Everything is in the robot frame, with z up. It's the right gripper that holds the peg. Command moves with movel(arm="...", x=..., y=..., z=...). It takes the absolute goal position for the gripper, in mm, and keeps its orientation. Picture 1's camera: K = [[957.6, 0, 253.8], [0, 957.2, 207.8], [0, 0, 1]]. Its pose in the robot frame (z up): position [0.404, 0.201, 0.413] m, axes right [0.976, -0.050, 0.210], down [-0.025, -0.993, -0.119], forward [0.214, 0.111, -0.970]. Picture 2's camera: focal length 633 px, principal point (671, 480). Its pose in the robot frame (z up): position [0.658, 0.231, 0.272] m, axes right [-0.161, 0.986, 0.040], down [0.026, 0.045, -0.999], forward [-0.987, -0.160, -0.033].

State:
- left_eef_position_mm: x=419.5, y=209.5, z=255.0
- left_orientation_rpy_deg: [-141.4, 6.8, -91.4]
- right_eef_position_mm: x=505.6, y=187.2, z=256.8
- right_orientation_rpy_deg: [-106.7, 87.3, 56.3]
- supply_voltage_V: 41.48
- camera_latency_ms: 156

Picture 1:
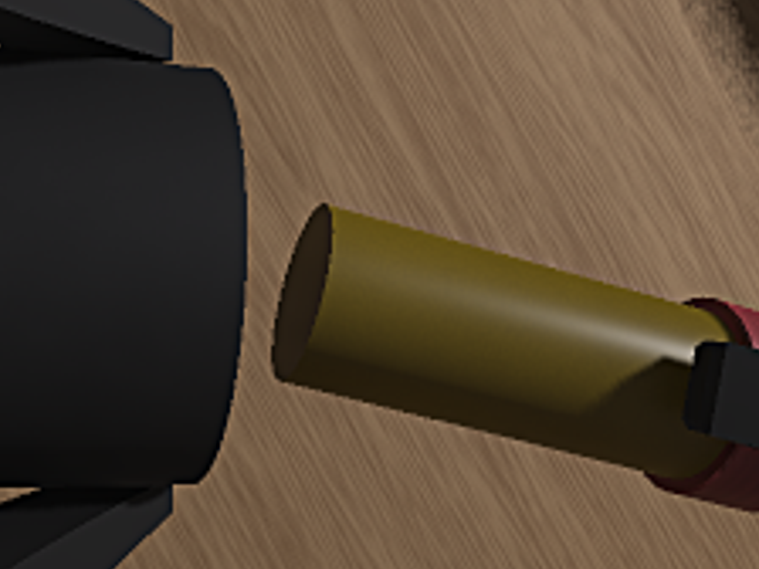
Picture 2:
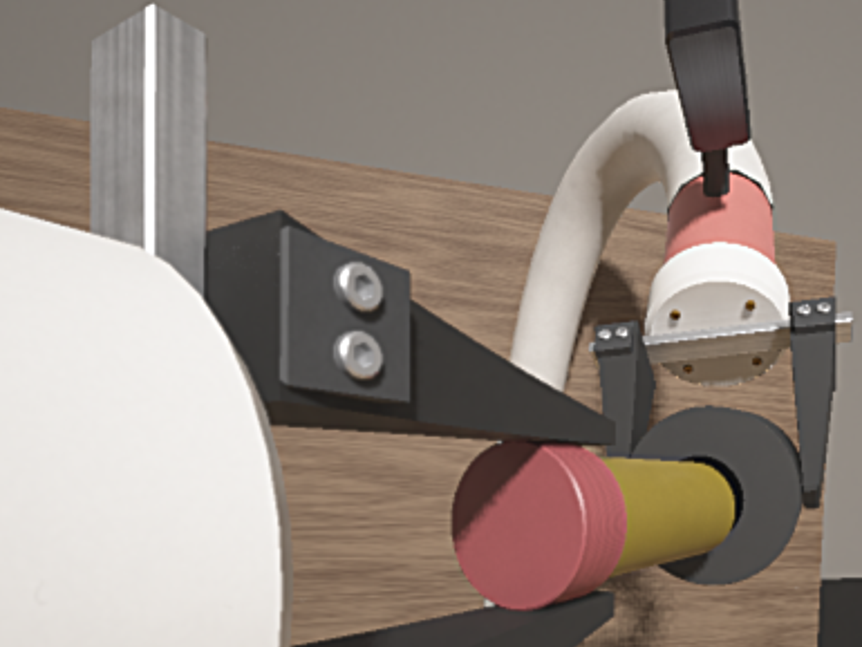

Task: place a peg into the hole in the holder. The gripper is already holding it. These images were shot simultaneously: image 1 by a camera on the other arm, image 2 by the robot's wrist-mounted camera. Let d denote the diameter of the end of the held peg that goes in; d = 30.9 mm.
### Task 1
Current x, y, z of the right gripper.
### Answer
x=505.6, y=187.2, z=256.8
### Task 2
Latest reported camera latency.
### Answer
156 ms
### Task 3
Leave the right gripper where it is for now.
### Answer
movel(arm="right", x=505.6, y=187.2, z=256.8)
